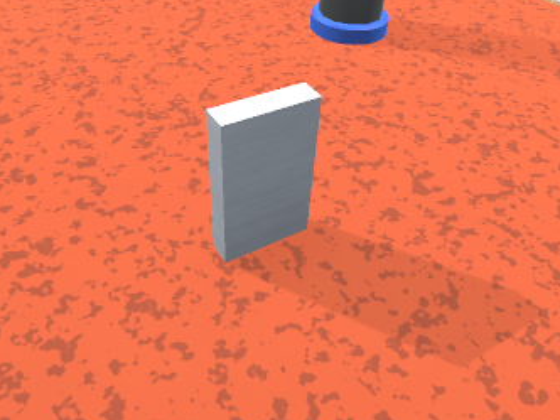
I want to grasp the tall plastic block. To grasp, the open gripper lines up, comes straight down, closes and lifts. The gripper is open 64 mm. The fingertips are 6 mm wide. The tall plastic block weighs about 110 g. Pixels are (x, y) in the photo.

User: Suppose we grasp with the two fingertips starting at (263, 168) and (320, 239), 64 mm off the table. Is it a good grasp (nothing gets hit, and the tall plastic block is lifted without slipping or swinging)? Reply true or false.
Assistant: false
